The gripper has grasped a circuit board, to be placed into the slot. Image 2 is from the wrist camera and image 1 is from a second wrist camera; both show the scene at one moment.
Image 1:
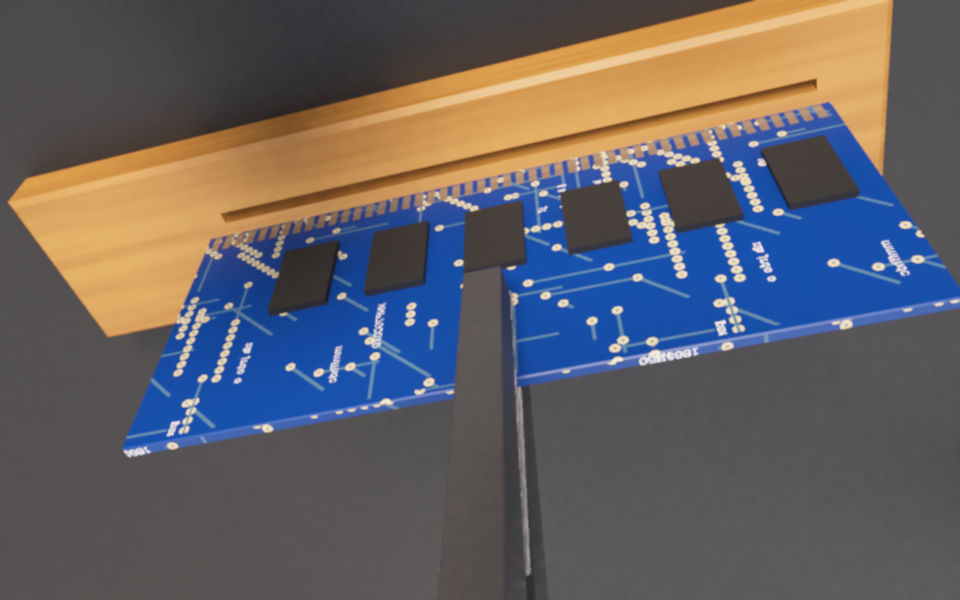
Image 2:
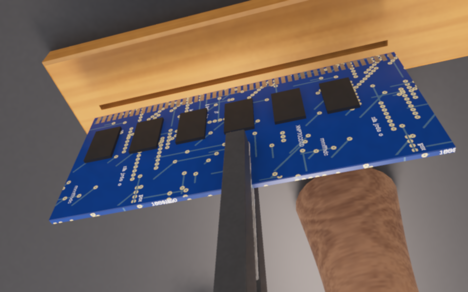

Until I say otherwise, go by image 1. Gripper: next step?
It's lined up and straight, so slide it straight in.
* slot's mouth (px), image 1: (502, 155)
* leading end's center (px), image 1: (502, 178)
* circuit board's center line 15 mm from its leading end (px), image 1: (504, 234)
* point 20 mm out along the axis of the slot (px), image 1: (505, 226)
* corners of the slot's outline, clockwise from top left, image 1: (231, 210), (802, 81), (802, 93), (237, 220)
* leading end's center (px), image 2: (235, 88)
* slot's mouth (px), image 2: (235, 77)
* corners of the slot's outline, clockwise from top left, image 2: (104, 104), (380, 41), (380, 47), (107, 108)
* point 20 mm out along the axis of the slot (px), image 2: (235, 112)
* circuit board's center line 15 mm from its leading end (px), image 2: (235, 116)
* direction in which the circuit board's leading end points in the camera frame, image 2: [0.00, -0.64, 0.77]
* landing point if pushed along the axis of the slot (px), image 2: (235, 77)
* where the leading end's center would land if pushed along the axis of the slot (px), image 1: (501, 154)
